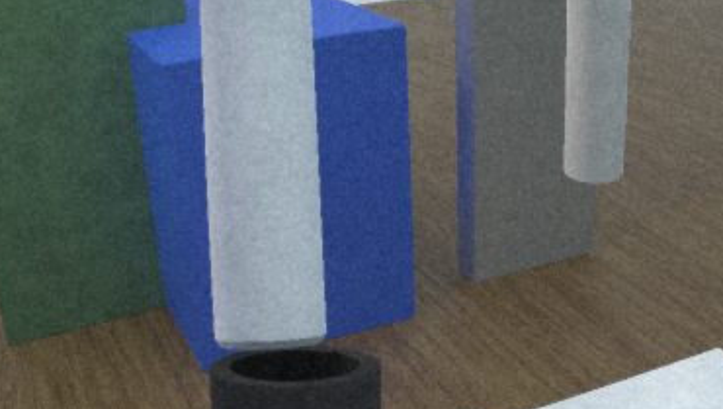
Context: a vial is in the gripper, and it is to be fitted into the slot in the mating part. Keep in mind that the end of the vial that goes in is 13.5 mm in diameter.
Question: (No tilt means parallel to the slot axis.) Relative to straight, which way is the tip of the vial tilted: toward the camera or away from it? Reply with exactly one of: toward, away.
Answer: toward
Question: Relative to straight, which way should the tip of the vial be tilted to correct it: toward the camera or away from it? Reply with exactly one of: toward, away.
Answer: away
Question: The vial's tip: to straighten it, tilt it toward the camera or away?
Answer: Away, by 6°.
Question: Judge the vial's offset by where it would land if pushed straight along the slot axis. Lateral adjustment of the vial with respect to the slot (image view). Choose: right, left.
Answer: Right
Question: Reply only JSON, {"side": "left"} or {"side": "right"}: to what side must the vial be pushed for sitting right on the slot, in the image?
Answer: {"side": "right"}
